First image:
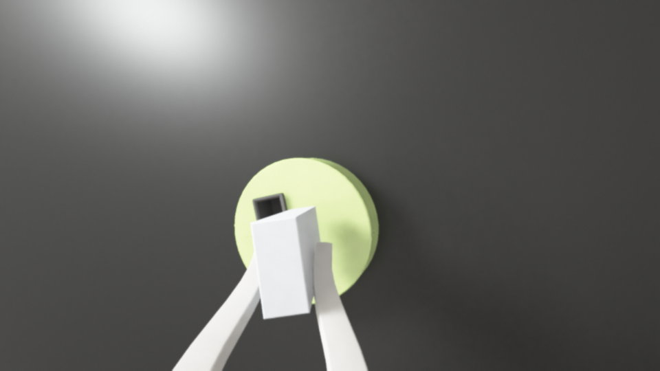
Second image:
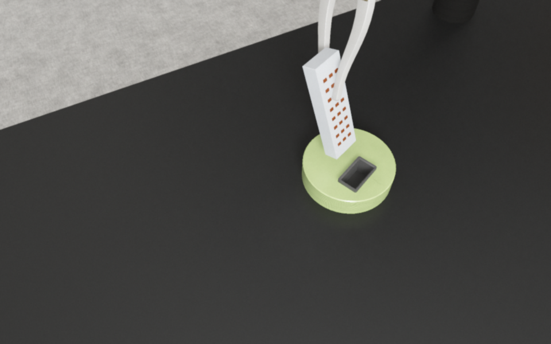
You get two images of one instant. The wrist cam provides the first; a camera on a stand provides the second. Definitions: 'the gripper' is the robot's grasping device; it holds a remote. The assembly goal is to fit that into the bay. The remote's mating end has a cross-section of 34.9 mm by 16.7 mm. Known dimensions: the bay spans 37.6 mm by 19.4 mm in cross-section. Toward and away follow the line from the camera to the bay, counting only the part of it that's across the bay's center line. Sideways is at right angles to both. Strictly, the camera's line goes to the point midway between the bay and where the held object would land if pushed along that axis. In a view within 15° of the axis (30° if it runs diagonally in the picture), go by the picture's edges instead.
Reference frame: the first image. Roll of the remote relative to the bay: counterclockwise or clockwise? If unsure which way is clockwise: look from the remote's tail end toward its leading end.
clockwise
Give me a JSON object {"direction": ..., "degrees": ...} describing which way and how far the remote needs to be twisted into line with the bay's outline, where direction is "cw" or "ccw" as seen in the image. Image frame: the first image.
{"direction": "ccw", "degrees": 4}
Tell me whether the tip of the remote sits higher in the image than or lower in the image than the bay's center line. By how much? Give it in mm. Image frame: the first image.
15 mm lower
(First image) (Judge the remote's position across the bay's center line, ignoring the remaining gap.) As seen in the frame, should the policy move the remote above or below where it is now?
Above
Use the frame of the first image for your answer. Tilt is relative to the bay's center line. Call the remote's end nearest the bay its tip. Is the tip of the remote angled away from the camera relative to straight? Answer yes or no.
yes
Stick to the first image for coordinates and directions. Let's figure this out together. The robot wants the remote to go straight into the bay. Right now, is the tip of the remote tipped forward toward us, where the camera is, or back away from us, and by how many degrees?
Back away from us, 18 degrees.
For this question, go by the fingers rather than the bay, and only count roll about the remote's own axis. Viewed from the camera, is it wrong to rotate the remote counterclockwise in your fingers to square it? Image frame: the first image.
Yes
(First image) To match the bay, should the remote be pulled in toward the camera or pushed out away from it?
Pushed out
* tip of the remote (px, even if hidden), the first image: (307, 233)
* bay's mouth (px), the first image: (272, 224)
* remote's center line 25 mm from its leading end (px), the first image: (303, 237)
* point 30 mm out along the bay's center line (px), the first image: (251, 232)
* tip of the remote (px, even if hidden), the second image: (340, 147)
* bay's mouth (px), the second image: (357, 173)
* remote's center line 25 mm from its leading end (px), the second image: (337, 131)
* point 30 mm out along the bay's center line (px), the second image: (361, 157)
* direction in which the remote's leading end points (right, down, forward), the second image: [0.27, 0.68, 0.68]
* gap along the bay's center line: 13 mm
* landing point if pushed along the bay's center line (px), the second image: (339, 154)
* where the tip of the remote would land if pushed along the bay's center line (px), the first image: (313, 229)
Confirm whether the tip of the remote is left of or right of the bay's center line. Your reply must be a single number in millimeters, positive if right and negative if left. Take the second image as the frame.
-24
